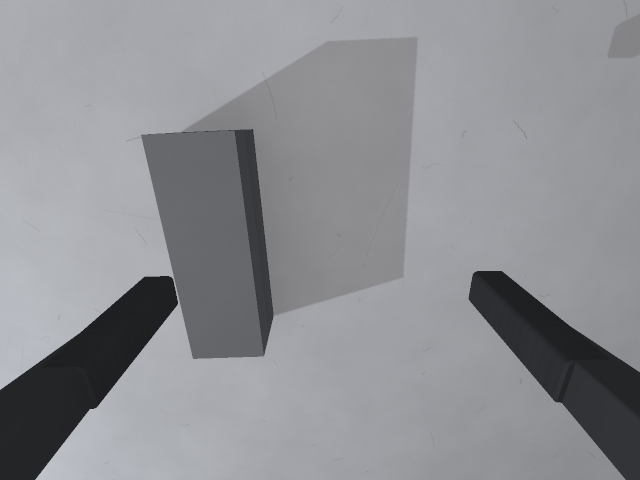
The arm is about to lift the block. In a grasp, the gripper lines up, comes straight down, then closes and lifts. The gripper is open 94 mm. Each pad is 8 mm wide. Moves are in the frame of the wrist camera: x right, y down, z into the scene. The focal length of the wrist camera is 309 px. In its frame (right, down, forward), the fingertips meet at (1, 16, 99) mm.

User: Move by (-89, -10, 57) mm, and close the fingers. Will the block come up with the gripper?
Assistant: No
